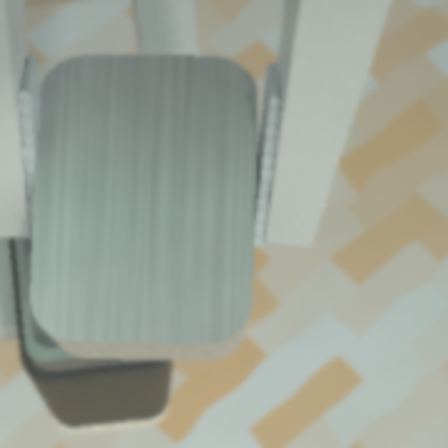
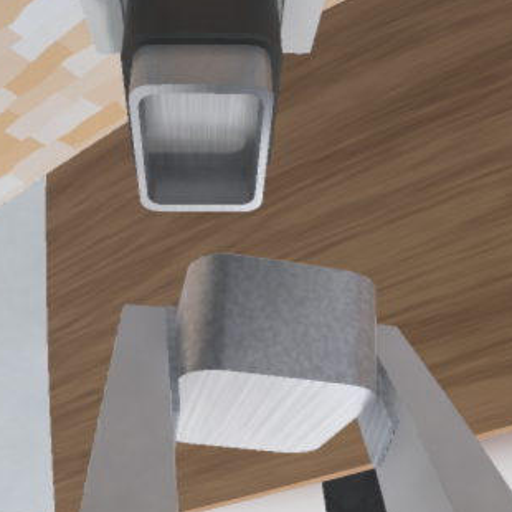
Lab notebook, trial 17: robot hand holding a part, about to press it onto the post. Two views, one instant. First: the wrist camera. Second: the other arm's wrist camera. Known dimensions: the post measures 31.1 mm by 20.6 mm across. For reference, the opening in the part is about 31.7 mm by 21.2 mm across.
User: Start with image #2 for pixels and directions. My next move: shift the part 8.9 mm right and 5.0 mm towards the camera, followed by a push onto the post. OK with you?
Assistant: No. That move goes the wrong way. Swing the part's tail end 4 deg right and 3 deg towards the camera, pivoting on its leading end. Turn it 8 deg counterclockwise, as seen from its tail end. Shift the part 8.9 mm left and 5.0 mm towards the camera. Then push it straight on.

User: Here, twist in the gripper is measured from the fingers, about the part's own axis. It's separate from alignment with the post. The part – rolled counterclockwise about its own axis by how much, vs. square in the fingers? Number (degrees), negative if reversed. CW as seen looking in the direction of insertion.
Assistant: 0
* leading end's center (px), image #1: (151, 225)
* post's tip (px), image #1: (86, 256)
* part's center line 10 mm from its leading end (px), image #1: (147, 205)
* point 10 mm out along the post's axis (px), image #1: (82, 237)
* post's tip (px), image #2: (201, 154)
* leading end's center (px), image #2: (262, 316)
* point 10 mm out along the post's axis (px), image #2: (200, 205)
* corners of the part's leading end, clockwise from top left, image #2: (192, 247), (386, 275), (312, 366), (167, 350)
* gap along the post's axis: 26.4 mm
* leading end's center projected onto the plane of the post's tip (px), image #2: (257, 173)
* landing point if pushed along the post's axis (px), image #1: (151, 279)
